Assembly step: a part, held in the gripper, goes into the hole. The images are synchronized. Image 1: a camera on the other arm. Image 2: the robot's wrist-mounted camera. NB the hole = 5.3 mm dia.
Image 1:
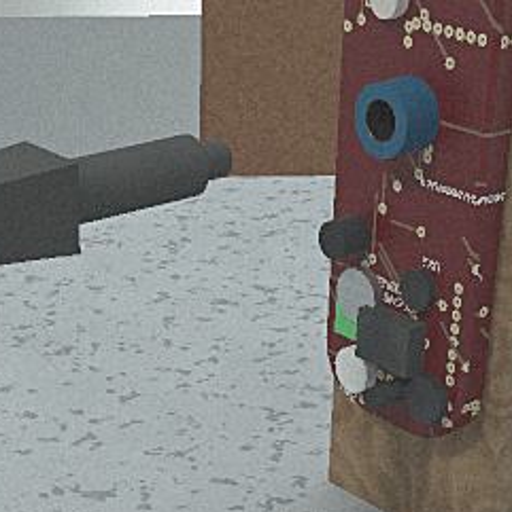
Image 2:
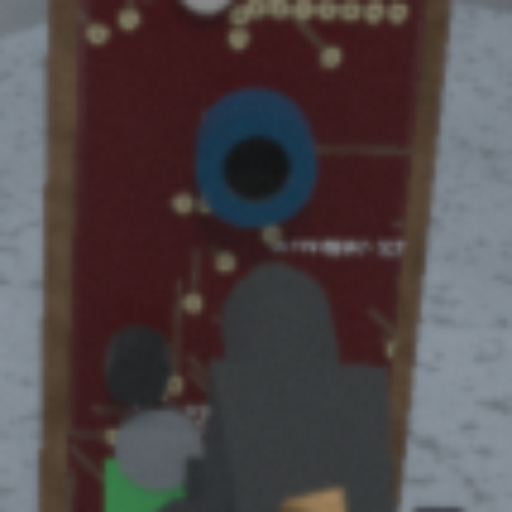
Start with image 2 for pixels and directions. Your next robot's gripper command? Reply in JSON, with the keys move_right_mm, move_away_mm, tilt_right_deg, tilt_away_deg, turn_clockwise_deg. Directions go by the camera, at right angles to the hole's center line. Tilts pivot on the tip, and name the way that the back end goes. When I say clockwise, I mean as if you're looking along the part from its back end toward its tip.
{"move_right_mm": 0.0, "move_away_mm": 0.0, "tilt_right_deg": 0, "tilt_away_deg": 0, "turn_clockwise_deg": 0}
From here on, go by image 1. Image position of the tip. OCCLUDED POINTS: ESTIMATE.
[221, 158]
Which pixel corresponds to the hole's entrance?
[380, 121]
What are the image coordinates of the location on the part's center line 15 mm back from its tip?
[121, 181]
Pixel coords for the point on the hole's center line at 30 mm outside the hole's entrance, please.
[199, 163]
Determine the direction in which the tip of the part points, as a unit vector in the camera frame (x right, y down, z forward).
[0.80, -0.31, 0.51]
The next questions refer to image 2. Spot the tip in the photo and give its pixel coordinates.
[272, 292]
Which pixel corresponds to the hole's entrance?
[256, 169]
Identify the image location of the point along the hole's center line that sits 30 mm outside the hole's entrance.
[275, 310]
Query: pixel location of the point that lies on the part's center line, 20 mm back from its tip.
[288, 411]
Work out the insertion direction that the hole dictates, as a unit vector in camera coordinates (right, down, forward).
[0.03, -0.48, 0.88]
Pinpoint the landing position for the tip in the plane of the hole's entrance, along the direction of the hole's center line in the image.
[256, 169]
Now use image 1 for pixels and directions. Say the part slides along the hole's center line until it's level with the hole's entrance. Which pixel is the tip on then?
[380, 121]
